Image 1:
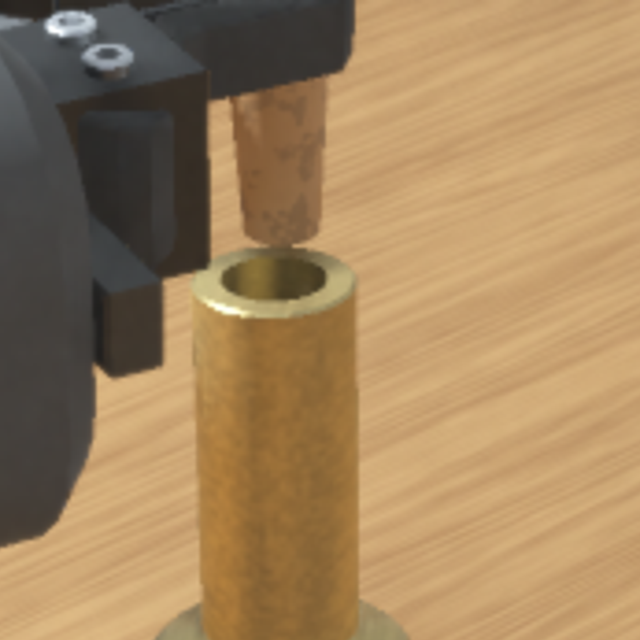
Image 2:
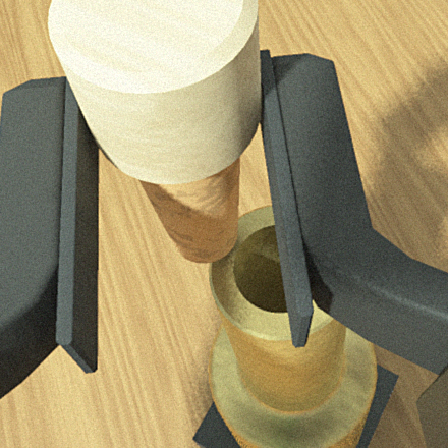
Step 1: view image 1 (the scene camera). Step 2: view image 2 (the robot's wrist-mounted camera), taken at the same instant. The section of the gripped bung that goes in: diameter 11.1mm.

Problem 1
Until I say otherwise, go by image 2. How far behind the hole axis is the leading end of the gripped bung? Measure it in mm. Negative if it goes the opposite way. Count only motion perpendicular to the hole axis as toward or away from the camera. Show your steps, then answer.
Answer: Image 2: leading end at [204, 231], hole at [279, 267]
Image 1: leading end at [281, 228], hole at [273, 278]
Let g be the gap along the axis, d the offset away from image 2's camera, and s the offset to the right in image 2
s ≈ -8.1 mm
In image 2 it looks 5.5 mm out along the axis: 0.38 g + 0.92 d + 0.12 s = 5.5
In image 1 it looks 5.5 mm out along the axis: 0.91 g + 0.23 d - 0.34 s = 5.5
Solving: g = 1.4 mm, d = 6.5 mm
=> 6.5
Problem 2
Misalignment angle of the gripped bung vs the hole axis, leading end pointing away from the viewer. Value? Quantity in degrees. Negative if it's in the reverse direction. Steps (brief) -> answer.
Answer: Leading end at [204, 231]
30 mm back along its center line: [173, 94]
If it were straight, that would be at [157, 88]
The difference has a component of 9.4 px toward the viewer
At about 8.86 px/mm, that's 9.4 / 8.86 = 1.1 mm
Its top leans asin(1.1 / 30) = 2° that way, so its leading end points away from the viewer
=> 2
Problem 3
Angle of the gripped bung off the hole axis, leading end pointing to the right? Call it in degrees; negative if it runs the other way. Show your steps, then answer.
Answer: Leading end at [204, 231]
30 mm back along its center line: [173, 94]
If it were straight, that would be at [157, 88]
The difference has a component of 14.4 px to the right
At about 11.34 px/mm, that's 14.4 / 11.34 = 1.3 mm
Its top leans asin(1.3 / 30) = 2° that way, so its leading end points to the left
=> -2
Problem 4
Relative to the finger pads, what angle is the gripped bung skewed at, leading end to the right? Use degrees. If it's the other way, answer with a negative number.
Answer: 1
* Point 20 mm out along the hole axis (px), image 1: [270, 100]
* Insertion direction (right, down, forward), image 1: [0.01, 0.82, 0.57]
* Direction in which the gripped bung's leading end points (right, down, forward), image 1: [0.02, 0.79, 0.61]
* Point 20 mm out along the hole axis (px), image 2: [270, 189]
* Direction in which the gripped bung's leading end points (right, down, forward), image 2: [0.03, 0.52, 0.86]
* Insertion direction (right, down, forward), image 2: [0.08, 0.54, 0.84]
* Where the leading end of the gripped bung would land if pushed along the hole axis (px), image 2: [206, 235]
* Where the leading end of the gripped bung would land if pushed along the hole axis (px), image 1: [281, 239]
